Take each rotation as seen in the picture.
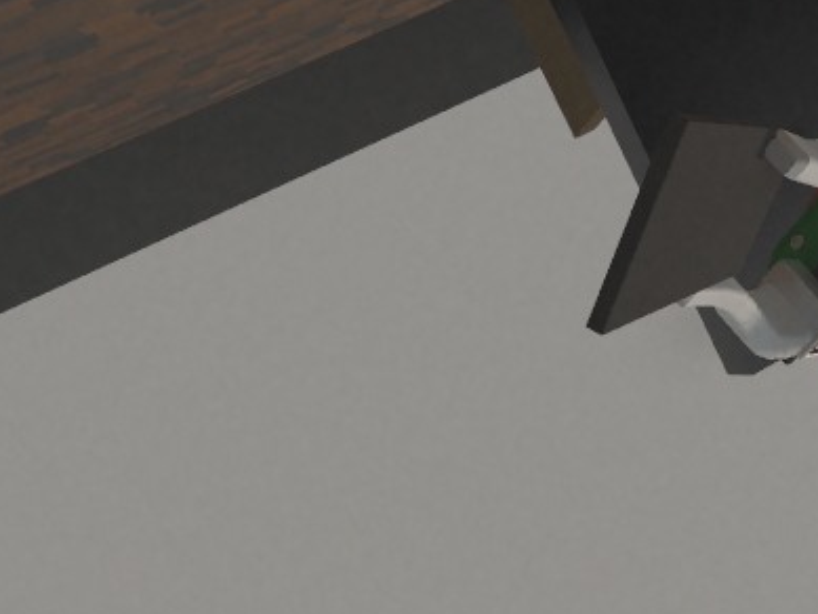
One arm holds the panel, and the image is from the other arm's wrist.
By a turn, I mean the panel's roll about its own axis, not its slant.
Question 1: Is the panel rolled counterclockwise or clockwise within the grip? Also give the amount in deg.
counterclockwise, 17 degrees
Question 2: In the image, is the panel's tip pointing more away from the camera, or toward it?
toward
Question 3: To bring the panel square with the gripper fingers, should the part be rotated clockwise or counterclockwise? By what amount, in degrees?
clockwise, 17 degrees
